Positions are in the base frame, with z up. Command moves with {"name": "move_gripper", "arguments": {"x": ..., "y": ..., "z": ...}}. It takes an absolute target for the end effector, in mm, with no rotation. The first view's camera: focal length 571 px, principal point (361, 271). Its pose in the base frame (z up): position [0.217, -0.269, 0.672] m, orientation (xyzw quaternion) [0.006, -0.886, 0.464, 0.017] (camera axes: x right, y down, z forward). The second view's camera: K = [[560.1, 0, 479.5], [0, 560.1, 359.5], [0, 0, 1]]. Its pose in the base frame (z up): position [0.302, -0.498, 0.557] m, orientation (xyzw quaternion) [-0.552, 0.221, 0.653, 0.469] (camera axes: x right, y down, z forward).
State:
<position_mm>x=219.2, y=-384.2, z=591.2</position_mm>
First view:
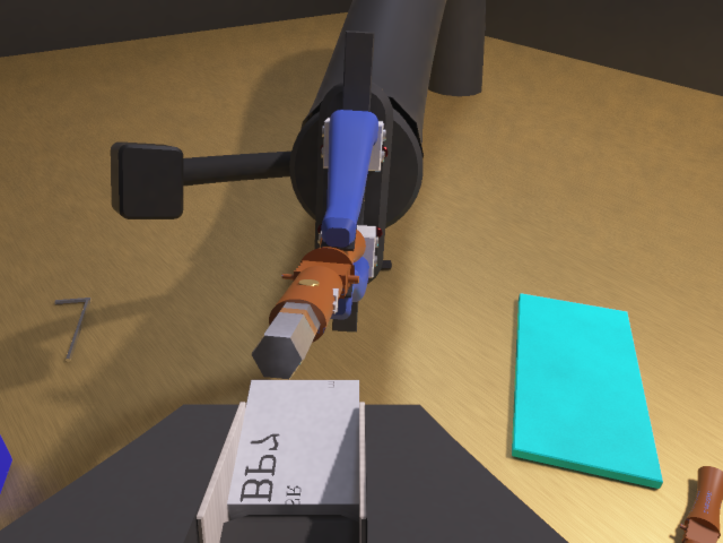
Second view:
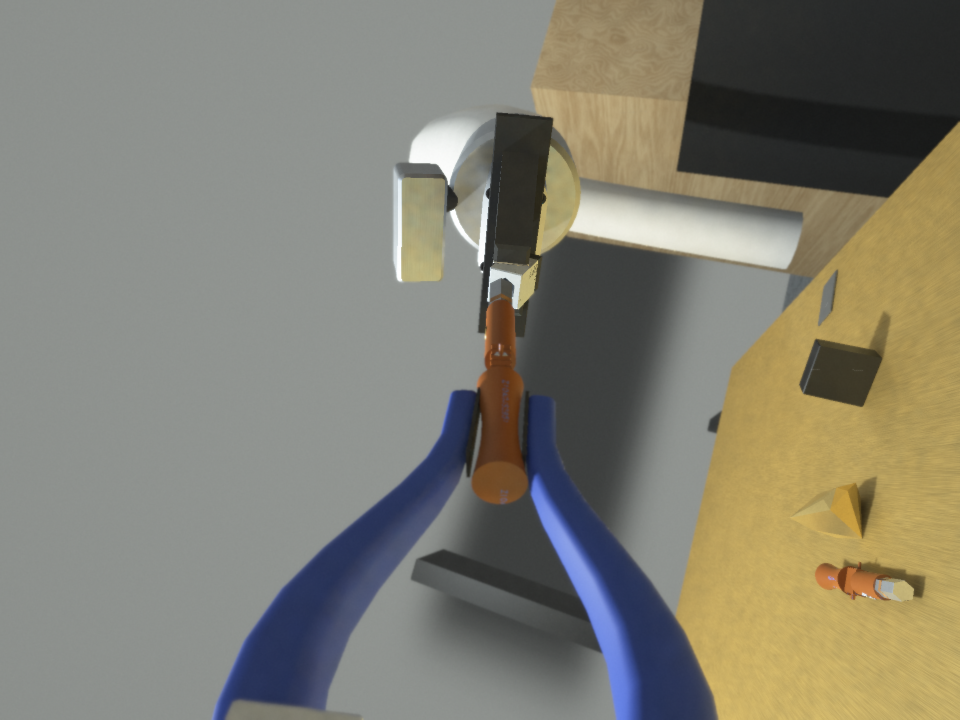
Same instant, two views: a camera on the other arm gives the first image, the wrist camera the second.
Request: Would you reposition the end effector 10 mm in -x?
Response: {"name": "move_gripper", "arguments": {"x": 209.2, "y": -384.2, "z": 591.2}}

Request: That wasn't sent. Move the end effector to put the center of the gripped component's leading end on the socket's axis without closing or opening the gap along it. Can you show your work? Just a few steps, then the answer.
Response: Now at x=219.2, y=-384.2, z=591.2
Move by x=-5.7, y=0.1, z=3.4
x: 219.2 - 5.7 = 213.5
y: -384.2 + 0.1 = -384.1
z: 591.2 + 3.4 = 594.6
Final answer: {"name": "move_gripper", "arguments": {"x": 213.5, "y": -384.1, "z": 594.6}}
